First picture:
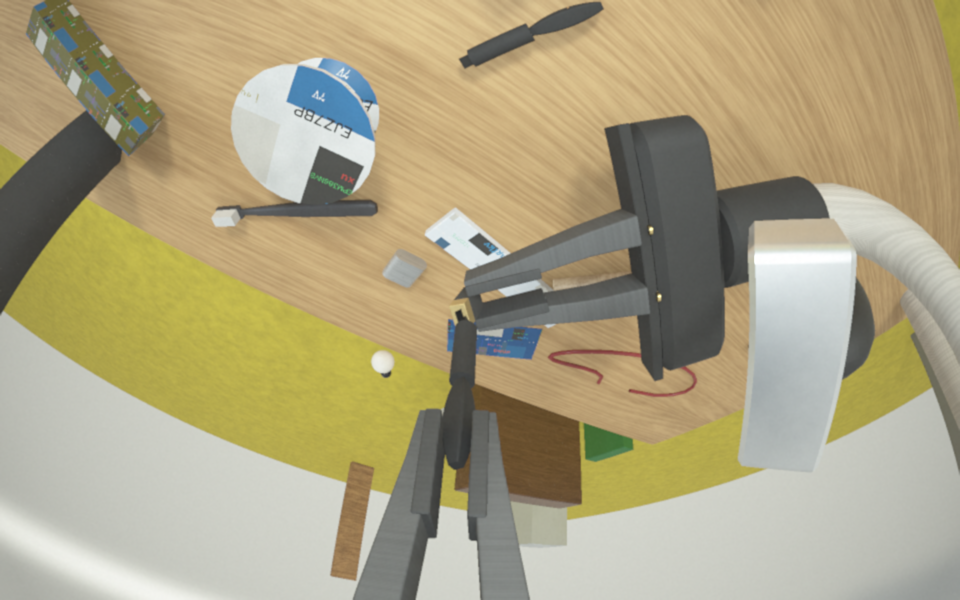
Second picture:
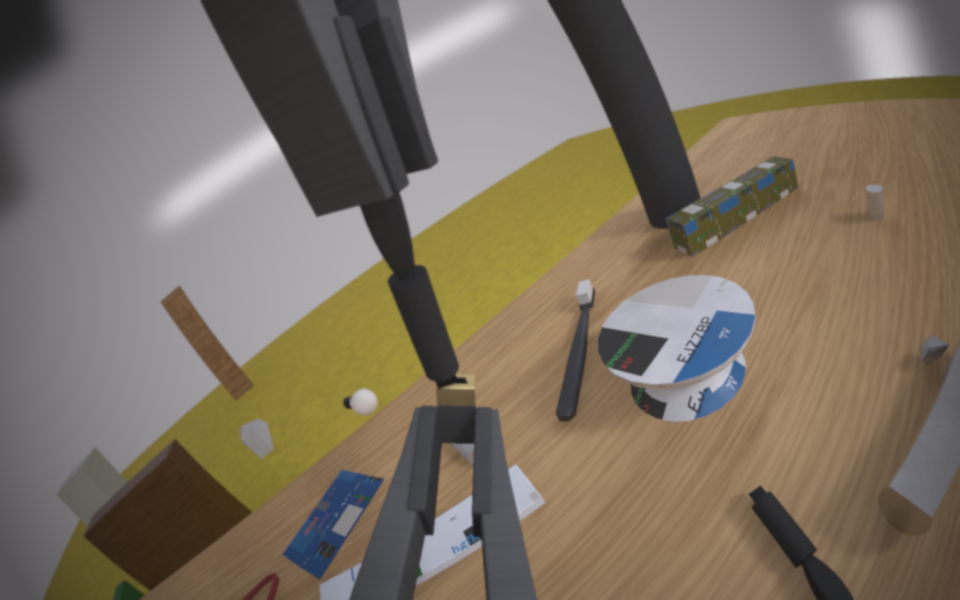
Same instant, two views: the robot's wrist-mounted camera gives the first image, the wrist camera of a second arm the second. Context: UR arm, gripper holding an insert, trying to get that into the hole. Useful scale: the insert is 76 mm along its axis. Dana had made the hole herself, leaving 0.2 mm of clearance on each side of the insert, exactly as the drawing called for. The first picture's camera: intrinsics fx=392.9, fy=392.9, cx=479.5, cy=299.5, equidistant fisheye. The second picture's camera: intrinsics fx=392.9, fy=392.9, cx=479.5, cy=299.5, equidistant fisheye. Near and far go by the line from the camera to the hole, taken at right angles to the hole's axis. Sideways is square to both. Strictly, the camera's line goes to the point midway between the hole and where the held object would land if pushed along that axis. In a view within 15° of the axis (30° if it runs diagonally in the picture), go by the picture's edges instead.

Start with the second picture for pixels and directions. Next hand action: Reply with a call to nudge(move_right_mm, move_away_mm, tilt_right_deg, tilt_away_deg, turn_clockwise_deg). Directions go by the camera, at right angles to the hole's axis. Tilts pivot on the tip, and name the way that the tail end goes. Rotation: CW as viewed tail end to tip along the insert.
nudge(2.6, 2.8, 13, 9, 15)
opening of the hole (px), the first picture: (459, 316)
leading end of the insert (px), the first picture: (466, 321)
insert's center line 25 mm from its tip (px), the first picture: (463, 358)
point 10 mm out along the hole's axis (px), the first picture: (453, 326)
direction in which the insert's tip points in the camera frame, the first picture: [0.02, -0.54, 0.84]
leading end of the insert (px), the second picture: (447, 383)
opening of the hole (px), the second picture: (456, 380)
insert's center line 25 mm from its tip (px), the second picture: (422, 318)
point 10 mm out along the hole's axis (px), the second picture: (455, 352)
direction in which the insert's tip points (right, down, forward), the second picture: [0.21, 0.81, 0.55]
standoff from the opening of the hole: 1 mm
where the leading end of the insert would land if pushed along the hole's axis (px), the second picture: (447, 385)
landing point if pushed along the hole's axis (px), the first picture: (467, 320)
